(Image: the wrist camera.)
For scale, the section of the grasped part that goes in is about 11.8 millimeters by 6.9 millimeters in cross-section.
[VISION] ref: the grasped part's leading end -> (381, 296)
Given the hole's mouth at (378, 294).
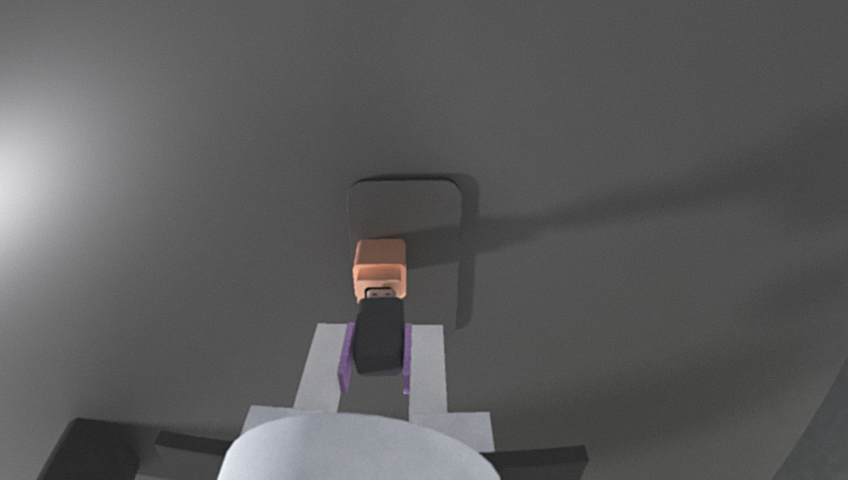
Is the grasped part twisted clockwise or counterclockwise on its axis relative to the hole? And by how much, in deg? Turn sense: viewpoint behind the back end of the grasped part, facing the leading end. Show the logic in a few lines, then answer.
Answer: Across its leading end, its midline runs from (367, 296) to (396, 296)
Matched to the hole, that would run from (367, 296) to (396, 296)
So it's rolled about 0°
So: 0°
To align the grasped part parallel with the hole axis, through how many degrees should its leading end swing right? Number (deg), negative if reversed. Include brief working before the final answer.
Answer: Leading end at (381, 296)
30 mm back along its center line: (379, 342)
If it were straight, that would be at (378, 344)
The difference has a component of 0.7 px right
At about 2.87 px/mm, that's 0.7 / 2.87 = 0.2 mm
Its back end leans asin(0.2 / 30) = 0° that way
So: 0
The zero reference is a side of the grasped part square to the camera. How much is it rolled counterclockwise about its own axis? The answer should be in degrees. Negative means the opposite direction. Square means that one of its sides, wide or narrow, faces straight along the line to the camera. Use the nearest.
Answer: 5
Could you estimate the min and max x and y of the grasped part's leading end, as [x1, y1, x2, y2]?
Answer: [366, 288, 396, 303]
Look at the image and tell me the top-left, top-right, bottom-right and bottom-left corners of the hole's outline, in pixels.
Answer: (363, 287), (393, 286), (393, 301), (365, 301)
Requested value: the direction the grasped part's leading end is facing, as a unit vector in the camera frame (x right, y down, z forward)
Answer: [-0.05, -0.43, 0.90]
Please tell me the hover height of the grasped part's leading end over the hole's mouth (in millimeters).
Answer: 3.2
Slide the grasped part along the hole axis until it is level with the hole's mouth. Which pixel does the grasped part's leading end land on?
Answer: (382, 291)
